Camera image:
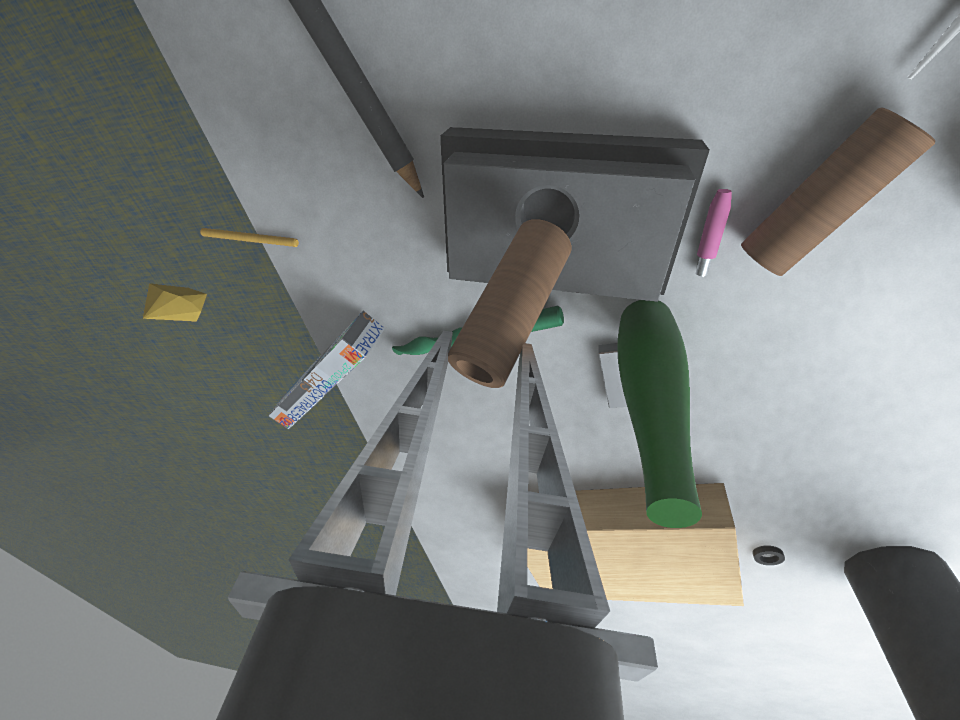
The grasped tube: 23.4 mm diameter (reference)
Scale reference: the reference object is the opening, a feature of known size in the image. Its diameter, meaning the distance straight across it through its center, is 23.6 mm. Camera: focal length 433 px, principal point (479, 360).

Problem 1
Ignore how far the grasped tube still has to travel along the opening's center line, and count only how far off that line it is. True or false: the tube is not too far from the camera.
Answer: False
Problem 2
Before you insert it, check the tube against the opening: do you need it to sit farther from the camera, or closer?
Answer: Closer
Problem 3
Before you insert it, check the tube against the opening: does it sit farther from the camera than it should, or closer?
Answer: Farther
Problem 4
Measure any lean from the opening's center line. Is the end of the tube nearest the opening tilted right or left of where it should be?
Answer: right
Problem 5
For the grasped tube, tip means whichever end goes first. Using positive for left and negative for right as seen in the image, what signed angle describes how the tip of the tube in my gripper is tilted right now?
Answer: -12°
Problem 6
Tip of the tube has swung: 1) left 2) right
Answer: 2
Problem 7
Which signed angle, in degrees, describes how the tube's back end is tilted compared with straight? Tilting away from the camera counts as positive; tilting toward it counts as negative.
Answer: +27°
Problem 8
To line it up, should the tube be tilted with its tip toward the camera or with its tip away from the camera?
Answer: Tilt it 27° with its tip away from the camera.
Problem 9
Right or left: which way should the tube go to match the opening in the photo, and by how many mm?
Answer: Left, 1.4 mm
